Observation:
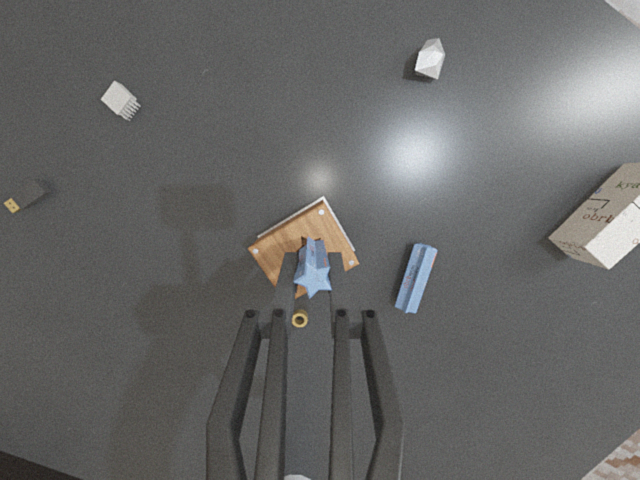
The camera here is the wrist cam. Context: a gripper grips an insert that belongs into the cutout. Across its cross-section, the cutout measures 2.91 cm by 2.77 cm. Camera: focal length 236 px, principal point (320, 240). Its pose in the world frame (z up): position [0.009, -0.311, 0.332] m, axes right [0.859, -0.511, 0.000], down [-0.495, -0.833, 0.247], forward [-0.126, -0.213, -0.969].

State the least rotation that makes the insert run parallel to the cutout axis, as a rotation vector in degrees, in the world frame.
[1, -3, 0]

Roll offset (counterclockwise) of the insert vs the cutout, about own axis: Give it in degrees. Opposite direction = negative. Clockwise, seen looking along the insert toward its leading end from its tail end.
-8

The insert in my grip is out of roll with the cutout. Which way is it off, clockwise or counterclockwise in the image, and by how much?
Clockwise, by 8°.

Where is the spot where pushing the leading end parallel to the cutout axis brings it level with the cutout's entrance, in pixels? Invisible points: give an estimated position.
(313, 247)

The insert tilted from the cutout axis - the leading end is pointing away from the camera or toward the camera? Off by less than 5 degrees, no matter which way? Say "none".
none

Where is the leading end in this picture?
(313, 247)

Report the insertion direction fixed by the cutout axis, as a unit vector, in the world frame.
[0.00, 0.00, -1.00]

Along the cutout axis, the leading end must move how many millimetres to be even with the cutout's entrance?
Hard to tell at this size: roughly 0 to 5 mm. A closer look would help.

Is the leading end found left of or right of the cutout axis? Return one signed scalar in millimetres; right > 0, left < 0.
2.8

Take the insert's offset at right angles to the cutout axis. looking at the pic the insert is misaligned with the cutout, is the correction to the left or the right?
to the left

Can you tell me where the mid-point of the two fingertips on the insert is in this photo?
(313, 259)

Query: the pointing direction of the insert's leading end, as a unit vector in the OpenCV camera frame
[-0.03, -0.21, 0.98]

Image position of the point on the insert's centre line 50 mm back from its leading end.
(313, 265)

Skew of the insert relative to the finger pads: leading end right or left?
left

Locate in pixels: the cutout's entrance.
(310, 249)
